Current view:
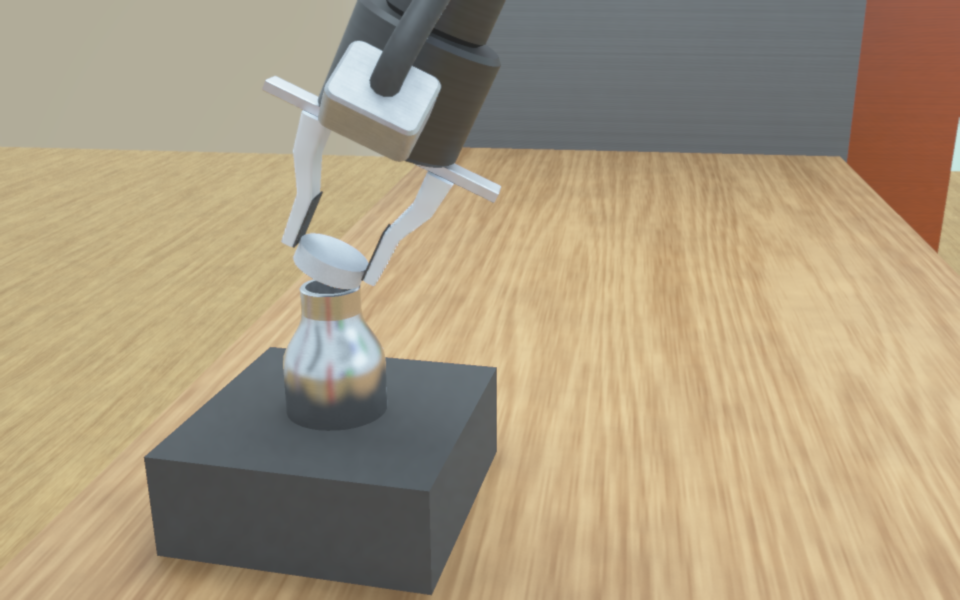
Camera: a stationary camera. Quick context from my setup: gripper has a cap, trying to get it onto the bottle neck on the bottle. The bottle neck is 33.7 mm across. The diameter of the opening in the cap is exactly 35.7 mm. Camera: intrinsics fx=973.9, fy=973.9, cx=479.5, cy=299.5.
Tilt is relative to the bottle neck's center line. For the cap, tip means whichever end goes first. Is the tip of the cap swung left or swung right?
It's swung left.
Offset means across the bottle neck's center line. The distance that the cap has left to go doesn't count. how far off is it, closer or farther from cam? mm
closer, 3 mm
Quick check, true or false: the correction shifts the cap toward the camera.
False
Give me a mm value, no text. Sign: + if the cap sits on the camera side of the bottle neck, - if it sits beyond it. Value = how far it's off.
3
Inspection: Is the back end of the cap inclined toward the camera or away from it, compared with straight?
The back end is inclined 8° toward the camera.
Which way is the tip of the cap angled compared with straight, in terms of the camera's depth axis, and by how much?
Away from the camera, 8°
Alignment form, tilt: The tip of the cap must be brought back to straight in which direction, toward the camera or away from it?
The tip must be brought back 8° toward the camera.
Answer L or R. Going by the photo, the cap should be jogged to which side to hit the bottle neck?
R
